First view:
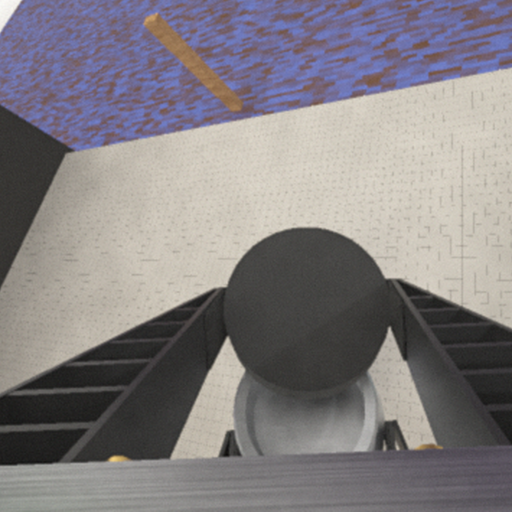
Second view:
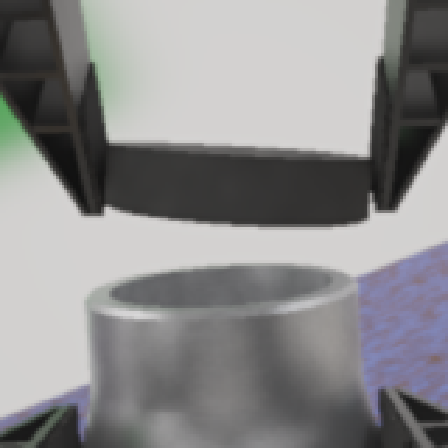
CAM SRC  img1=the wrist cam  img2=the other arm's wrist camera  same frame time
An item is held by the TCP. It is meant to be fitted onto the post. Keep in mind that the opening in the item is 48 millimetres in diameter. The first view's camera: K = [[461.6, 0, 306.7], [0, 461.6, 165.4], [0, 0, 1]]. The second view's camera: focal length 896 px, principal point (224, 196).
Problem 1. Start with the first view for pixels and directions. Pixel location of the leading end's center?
(306, 313)

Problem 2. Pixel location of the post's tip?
(304, 406)

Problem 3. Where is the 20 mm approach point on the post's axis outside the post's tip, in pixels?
(297, 393)

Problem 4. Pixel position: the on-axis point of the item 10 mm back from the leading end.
(307, 302)

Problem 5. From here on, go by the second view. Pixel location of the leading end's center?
(236, 210)

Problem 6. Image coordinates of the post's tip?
(220, 284)

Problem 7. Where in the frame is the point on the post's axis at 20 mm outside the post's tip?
(213, 168)

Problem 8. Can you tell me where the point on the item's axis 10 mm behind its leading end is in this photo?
(239, 160)

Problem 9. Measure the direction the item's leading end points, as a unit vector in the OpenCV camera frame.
[-0.06, 0.99, 0.09]

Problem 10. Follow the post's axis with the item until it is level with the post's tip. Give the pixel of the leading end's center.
(239, 260)

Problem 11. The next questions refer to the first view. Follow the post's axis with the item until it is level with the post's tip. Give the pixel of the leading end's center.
(309, 323)

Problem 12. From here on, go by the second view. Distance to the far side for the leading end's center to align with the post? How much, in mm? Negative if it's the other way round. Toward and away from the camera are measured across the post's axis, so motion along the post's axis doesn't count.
-26

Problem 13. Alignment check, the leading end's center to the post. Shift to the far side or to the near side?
near side

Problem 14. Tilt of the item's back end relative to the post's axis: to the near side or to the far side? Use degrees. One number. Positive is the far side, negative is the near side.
-1

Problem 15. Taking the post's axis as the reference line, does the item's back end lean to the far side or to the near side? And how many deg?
near side, 1 deg

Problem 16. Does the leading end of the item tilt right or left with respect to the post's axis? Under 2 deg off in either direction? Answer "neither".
left

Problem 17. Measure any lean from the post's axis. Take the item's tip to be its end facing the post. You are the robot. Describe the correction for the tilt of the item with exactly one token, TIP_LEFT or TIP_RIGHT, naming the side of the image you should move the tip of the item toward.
TIP_RIGHT
